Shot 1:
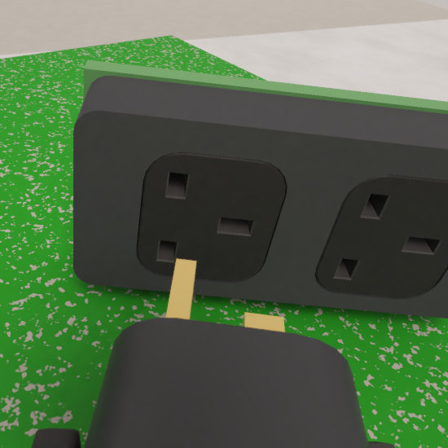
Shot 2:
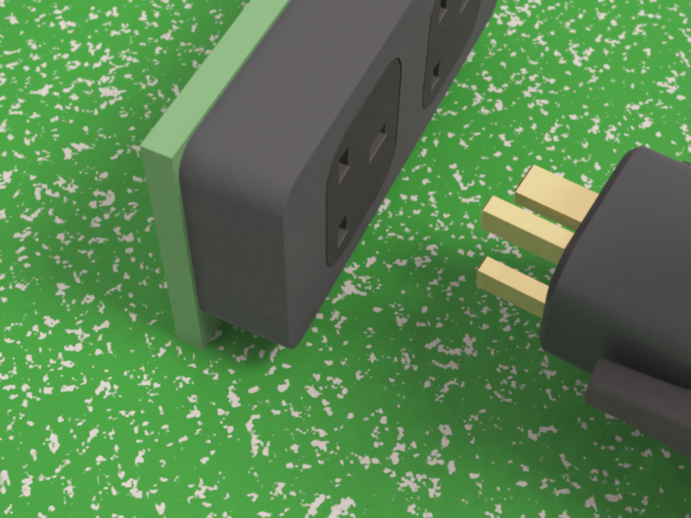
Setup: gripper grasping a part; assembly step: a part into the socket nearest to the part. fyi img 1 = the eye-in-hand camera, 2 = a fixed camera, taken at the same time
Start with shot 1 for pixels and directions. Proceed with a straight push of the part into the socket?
No. Tilt the part's back end 6° right and 3° away from the camera, pivoting on its tip. Roll it 4° clockwise, as seen from its back end. Shift the part 2.4 mm left and 0.5 mm towards the camera. Then slide it straight in.
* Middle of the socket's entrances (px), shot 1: [207, 224]
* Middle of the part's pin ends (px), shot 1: [226, 314]
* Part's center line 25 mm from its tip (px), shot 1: [222, 423]
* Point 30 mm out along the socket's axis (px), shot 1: [214, 310]
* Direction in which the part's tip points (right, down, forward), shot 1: [0.14, -0.54, 0.83]
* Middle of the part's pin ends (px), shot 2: [504, 208]
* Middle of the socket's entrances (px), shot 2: [363, 165]
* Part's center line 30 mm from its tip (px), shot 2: [639, 271]
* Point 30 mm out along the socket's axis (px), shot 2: [496, 215]
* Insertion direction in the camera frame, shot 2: [-0.90, -0.36, 0.24]
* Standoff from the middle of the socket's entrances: 30.9 mm
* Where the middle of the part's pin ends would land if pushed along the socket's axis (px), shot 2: [368, 157]
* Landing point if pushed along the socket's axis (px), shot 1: [217, 224]
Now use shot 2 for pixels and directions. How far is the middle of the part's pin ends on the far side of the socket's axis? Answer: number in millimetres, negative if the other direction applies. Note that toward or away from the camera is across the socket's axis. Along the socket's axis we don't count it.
1.5
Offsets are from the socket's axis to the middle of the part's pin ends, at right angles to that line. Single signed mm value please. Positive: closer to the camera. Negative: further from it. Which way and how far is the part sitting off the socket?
-1.5
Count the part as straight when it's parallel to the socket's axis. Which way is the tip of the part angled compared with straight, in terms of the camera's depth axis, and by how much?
Away from the camera, 6°
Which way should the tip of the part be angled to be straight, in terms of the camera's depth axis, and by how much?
Toward the camera, 6°
